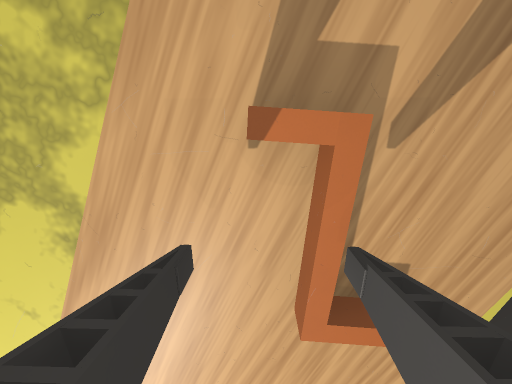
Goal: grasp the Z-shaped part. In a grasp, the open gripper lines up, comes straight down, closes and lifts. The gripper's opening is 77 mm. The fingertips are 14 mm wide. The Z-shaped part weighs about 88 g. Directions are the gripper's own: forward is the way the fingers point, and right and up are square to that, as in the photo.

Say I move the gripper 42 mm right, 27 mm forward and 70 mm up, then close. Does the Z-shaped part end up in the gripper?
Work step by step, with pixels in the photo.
Open fingertips: [274, 114] and [421, 113]
Their height above the table: 16 mm
Way in: a finger hits the Z-shaped part at [273, 127].
Answer: No

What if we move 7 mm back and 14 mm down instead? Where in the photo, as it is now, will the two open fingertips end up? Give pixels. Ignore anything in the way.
[191, 290] and [348, 293]

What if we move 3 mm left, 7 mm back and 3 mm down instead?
[181, 271] and [343, 273]
